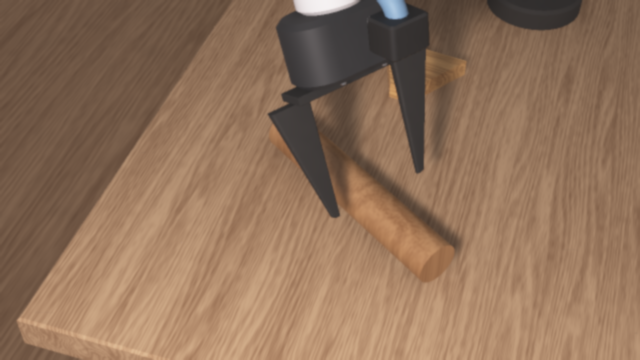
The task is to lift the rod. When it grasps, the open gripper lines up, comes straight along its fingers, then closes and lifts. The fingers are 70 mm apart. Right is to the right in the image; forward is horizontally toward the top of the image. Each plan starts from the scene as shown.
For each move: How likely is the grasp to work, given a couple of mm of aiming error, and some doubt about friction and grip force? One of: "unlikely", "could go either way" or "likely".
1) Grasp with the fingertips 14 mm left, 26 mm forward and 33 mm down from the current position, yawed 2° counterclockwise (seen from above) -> likely
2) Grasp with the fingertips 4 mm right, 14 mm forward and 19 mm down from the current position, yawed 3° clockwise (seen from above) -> unlikely
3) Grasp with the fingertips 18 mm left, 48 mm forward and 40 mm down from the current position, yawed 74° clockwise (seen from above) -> unlikely
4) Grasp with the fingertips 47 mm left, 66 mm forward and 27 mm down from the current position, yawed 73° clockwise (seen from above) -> unlikely
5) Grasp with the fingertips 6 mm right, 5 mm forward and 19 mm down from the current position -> unlikely
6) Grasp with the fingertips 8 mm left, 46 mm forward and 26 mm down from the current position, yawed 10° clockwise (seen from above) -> likely
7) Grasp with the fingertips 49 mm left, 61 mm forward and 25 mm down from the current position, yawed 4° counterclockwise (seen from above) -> could go either way
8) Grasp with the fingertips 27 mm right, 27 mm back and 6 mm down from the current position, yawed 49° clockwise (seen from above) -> unlikely
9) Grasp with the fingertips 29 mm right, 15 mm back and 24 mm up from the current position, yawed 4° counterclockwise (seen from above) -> unlikely
